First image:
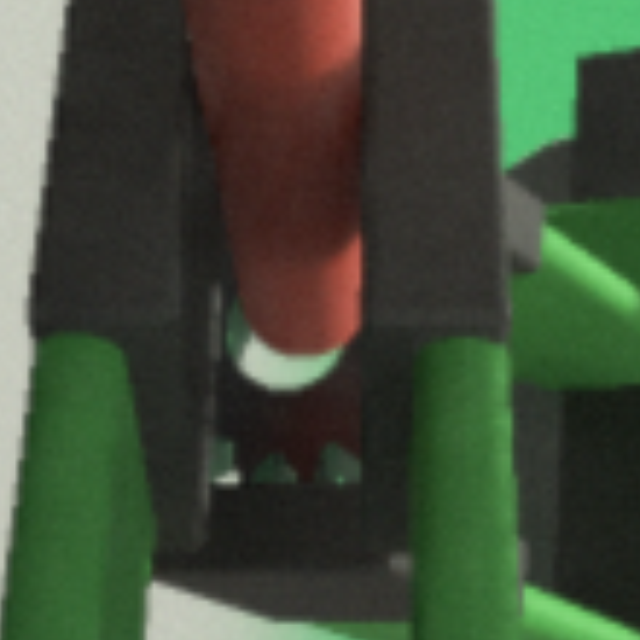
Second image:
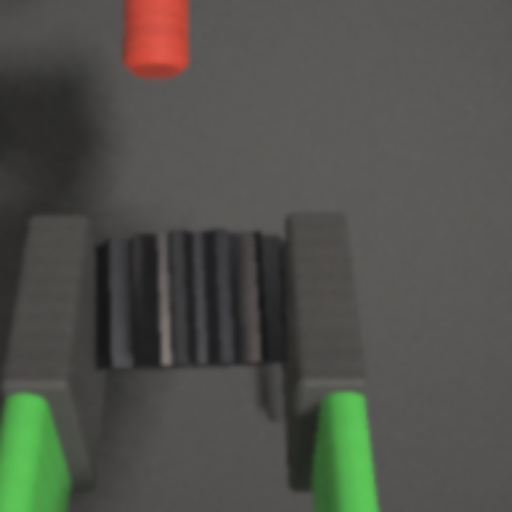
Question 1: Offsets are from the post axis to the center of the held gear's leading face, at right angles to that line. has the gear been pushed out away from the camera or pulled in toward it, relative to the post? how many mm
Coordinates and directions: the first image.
pushed out away from the camera, 4.2 mm
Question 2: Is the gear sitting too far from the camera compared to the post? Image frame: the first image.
Yes
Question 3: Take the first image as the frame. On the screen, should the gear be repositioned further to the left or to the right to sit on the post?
It should be repositioned further to the right.
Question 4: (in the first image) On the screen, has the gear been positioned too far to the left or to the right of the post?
It has been positioned too far to the left.
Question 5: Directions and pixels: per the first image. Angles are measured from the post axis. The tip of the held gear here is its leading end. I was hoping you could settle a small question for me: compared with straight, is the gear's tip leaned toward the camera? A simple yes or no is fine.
Yes
